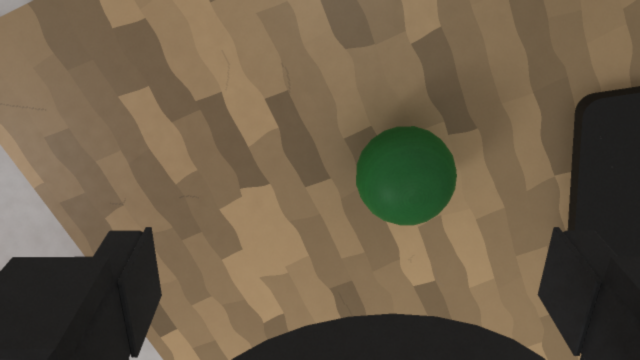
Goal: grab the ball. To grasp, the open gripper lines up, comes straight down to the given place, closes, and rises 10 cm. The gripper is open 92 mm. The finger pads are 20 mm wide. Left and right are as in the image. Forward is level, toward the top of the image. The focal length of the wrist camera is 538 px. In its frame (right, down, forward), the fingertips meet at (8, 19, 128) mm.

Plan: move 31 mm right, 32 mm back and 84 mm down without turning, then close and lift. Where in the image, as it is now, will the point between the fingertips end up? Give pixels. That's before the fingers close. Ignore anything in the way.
(412, 205)

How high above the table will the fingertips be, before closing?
52 mm

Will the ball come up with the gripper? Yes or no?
No

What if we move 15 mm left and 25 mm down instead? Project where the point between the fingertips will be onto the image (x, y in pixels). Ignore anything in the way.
(292, 209)

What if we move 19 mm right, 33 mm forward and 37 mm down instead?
(416, 82)

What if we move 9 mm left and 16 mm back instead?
(315, 315)
